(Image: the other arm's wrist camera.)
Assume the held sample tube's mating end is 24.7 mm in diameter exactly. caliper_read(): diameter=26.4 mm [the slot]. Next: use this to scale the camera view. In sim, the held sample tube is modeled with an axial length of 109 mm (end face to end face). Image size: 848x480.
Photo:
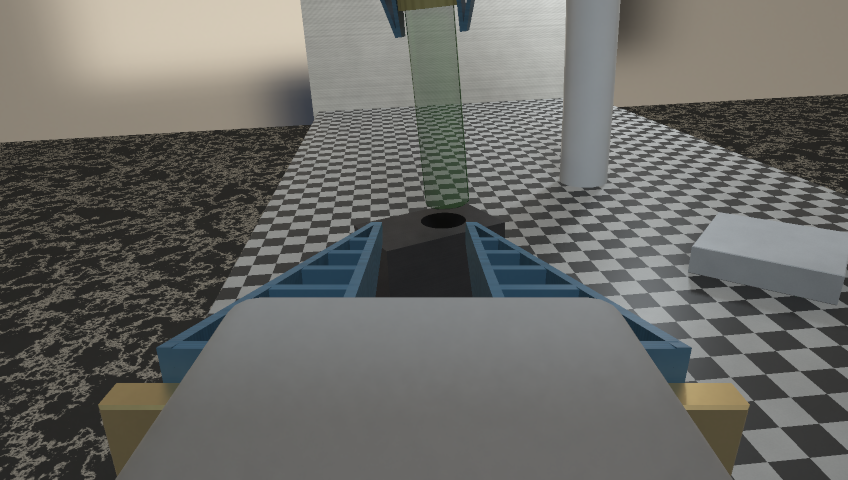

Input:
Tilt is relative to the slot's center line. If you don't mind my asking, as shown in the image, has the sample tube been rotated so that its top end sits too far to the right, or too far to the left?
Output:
Its top end sits 4° too far to the left.
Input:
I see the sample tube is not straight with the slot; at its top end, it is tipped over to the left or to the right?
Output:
It is tipped to the left.
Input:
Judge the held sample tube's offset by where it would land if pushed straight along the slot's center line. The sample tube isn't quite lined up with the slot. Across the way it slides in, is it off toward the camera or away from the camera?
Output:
toward
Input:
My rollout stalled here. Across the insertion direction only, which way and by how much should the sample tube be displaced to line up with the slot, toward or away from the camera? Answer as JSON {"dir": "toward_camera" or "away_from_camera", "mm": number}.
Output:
{"dir": "away_from_camera", "mm": 4}
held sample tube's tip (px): [447, 202]
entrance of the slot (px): [443, 220]
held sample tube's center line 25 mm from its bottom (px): [443, 159]
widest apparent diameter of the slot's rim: 45 px
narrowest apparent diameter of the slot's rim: 16 px
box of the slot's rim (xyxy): [420, 212, 465, 228]
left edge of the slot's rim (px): [420, 221]
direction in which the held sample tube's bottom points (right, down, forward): [0.10, 0.91, 0.40]
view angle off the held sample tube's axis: 70 degrees
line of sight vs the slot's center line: 69 degrees
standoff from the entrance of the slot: 12 mm
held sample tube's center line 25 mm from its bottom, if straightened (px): [446, 159]
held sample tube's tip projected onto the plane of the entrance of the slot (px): [448, 222]
